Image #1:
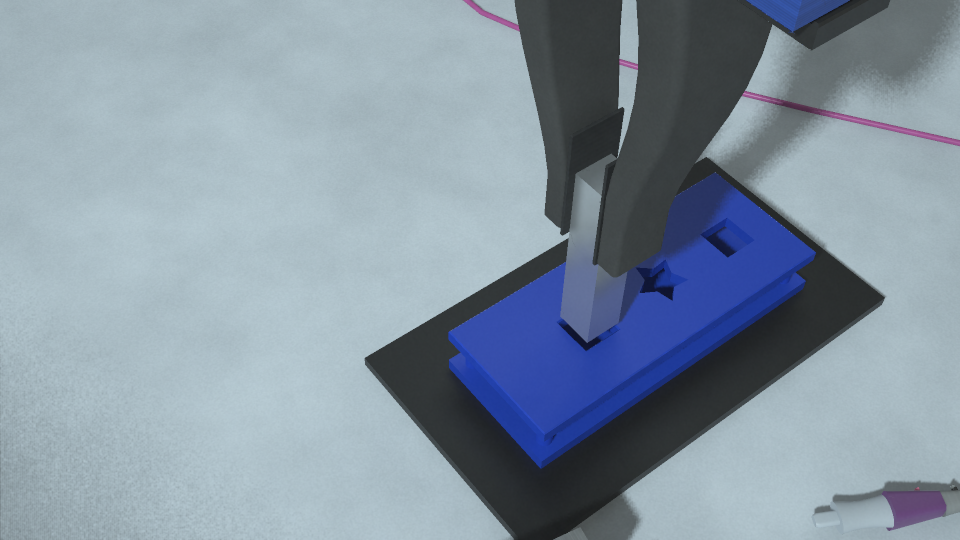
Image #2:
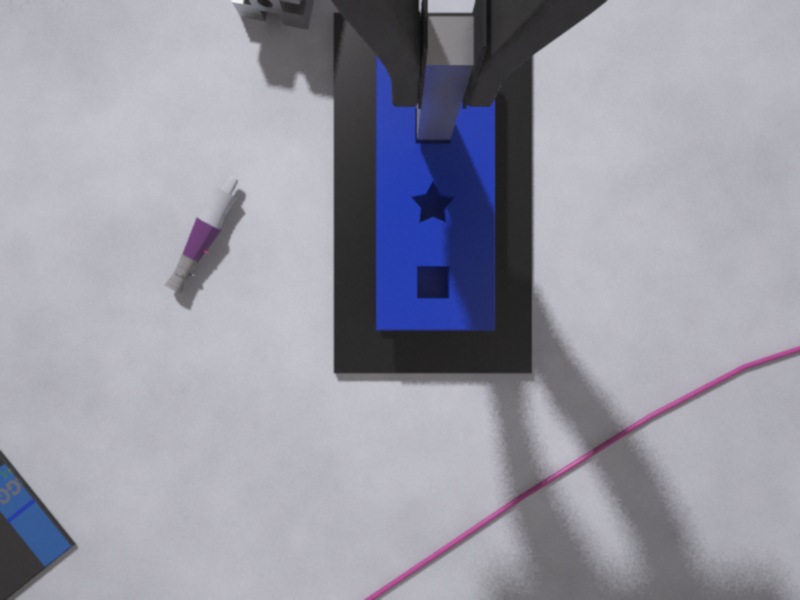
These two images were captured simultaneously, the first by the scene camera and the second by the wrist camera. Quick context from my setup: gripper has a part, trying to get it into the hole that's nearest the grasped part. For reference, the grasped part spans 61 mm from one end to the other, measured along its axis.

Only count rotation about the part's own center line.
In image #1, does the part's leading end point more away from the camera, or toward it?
away
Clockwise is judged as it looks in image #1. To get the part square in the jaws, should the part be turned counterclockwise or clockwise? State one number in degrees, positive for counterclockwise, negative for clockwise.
0
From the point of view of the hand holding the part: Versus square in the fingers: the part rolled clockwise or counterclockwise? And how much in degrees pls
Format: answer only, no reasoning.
0°
